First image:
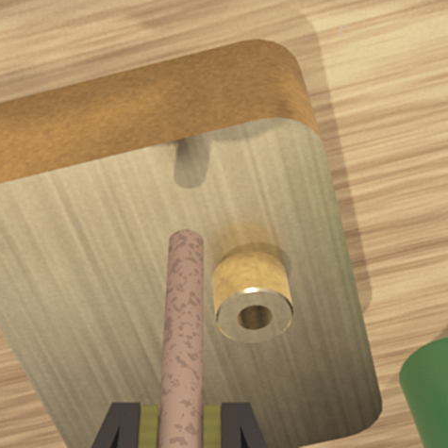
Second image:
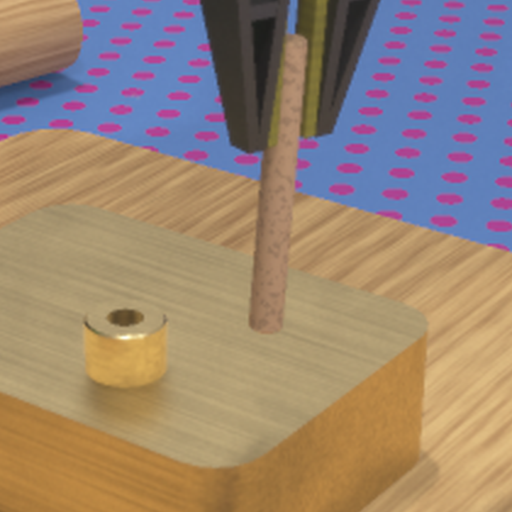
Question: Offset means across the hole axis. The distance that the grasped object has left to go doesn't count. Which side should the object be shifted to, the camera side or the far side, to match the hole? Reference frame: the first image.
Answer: The far side, 23 mm.

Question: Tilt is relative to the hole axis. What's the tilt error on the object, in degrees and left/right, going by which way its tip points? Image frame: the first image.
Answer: 4° right

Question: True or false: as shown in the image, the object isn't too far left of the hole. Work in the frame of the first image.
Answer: False

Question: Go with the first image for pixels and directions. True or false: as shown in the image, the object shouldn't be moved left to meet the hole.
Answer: True
